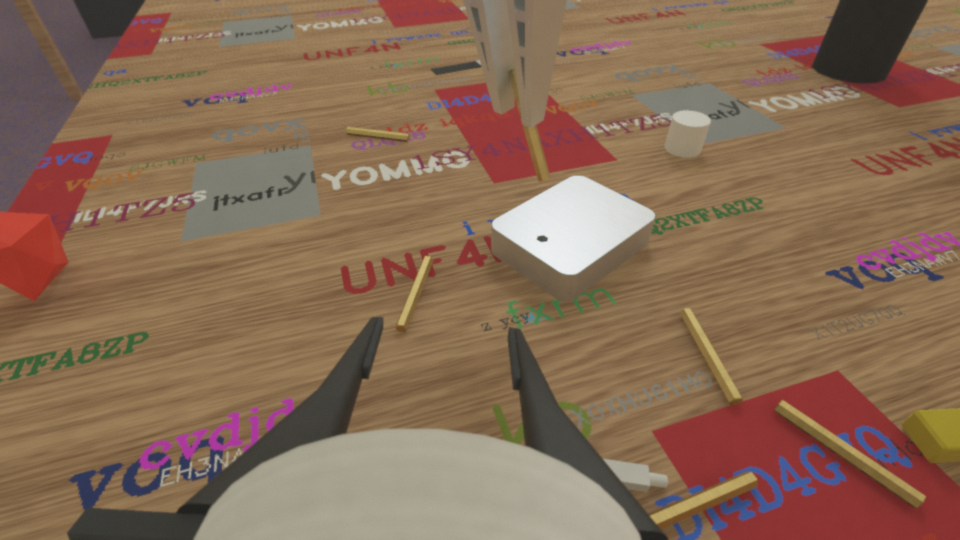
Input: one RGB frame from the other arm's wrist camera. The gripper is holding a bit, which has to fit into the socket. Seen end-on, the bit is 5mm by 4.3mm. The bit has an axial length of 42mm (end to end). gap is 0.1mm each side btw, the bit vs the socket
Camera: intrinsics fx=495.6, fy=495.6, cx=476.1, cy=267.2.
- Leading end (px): (544,180)
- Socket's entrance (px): (542,238)
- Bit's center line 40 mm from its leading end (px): (515,74)
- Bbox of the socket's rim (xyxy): [536, 235, 548, 242]
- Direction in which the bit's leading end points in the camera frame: [0.31, 0.89, 0.33]
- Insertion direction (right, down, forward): [0.01, 0.74, 0.67]
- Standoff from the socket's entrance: 30.9 mm
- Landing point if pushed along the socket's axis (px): (538,241)
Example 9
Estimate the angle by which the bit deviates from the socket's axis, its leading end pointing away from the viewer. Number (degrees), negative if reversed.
-19
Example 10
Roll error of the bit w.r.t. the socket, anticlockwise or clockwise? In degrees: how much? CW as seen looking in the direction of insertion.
Hard to tell from this view: probably between 21 degrees clockwise and 12 degrees anticlockwise. I'd look again from closer, or from another side.
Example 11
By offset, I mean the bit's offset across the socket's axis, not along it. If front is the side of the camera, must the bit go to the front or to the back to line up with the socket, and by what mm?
To the back, 2.3 mm.
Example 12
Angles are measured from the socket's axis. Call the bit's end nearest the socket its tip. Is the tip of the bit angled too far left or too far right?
Too far right
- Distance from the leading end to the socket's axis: 2.7 mm
